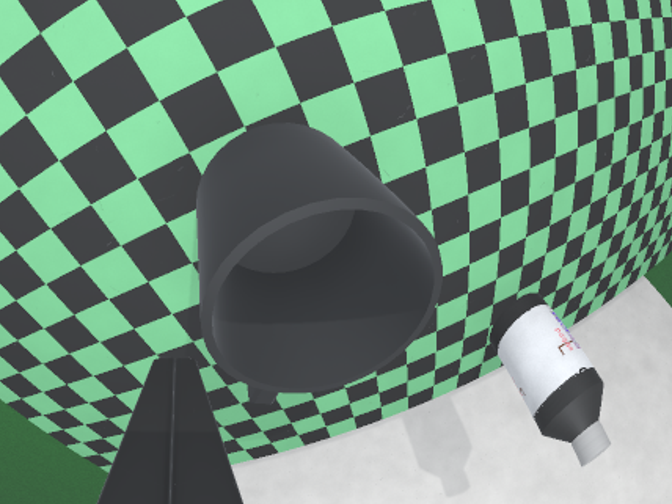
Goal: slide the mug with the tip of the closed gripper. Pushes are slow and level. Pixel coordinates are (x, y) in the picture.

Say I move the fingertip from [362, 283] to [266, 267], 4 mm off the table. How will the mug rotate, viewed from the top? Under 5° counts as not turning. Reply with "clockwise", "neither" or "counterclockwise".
clockwise
